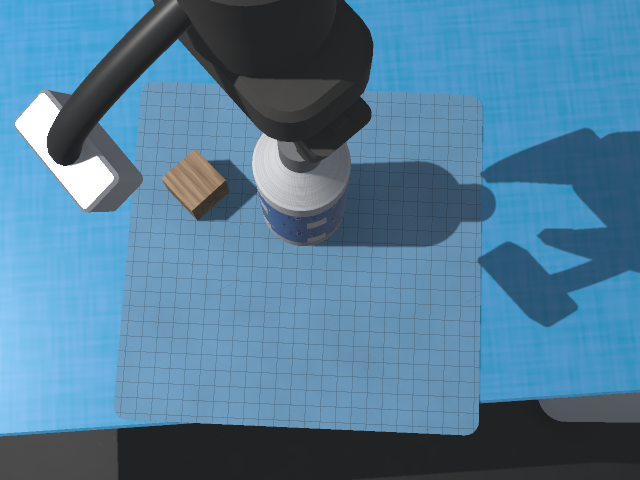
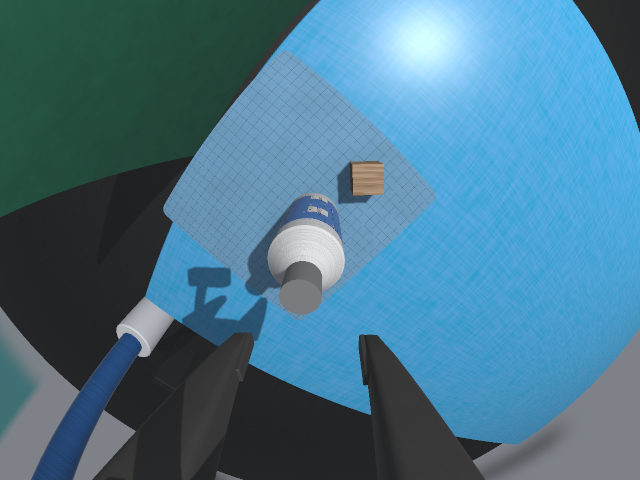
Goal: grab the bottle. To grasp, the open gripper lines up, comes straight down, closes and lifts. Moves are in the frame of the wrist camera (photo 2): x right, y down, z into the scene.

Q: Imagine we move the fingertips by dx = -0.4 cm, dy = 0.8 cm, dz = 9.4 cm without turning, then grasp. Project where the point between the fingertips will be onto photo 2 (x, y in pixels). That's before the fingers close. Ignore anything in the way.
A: (306, 306)

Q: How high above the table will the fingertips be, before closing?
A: 14.3 cm

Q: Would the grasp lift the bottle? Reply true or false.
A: false

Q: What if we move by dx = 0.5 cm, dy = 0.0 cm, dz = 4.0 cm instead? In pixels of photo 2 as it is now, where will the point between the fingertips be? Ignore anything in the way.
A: (316, 315)

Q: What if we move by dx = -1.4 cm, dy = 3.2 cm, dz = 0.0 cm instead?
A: (278, 395)
